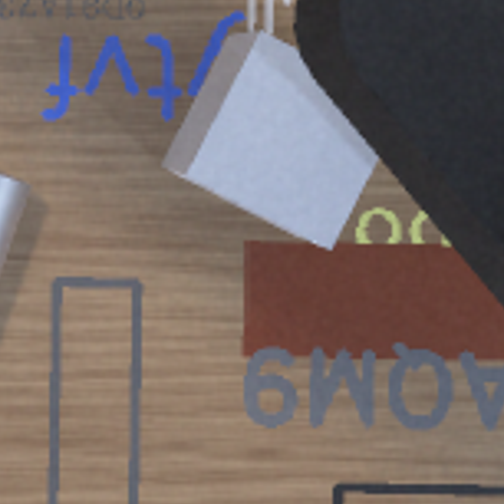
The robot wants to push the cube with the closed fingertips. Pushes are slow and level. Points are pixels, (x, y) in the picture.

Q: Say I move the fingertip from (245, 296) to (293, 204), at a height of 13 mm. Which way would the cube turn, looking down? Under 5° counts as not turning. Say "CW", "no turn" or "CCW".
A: CCW
